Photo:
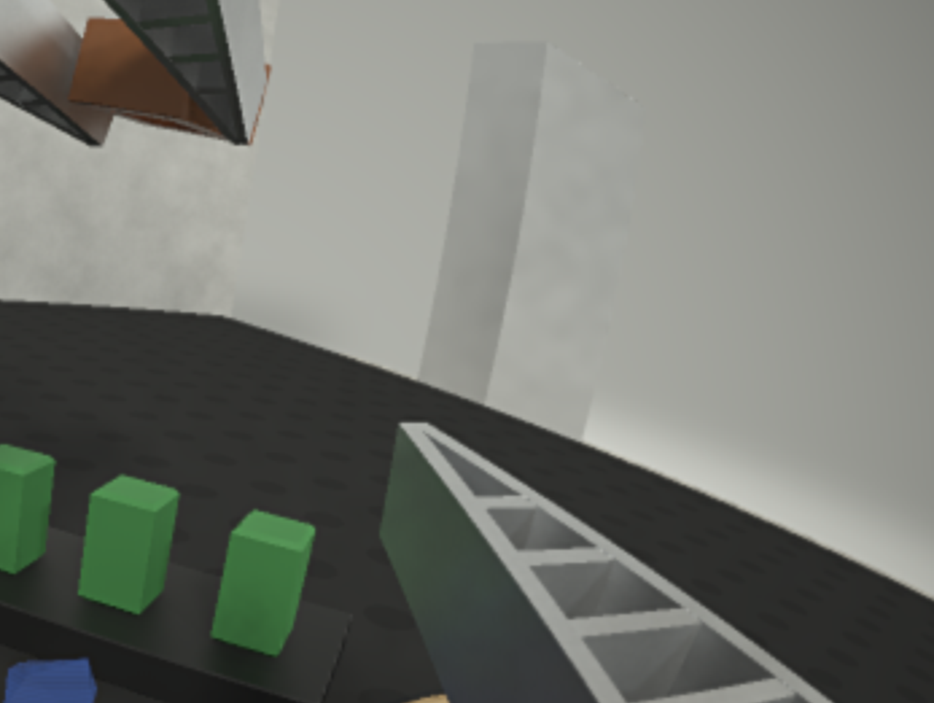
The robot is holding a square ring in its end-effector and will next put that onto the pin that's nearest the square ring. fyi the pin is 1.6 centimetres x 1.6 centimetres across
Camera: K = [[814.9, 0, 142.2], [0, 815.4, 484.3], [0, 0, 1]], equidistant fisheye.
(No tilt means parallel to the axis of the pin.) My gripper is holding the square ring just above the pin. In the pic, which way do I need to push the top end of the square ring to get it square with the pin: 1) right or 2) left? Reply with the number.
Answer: 2
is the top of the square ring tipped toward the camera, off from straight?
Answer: yes
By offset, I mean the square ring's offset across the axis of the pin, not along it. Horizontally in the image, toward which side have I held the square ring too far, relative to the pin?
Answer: The left.
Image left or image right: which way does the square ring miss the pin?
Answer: Image left
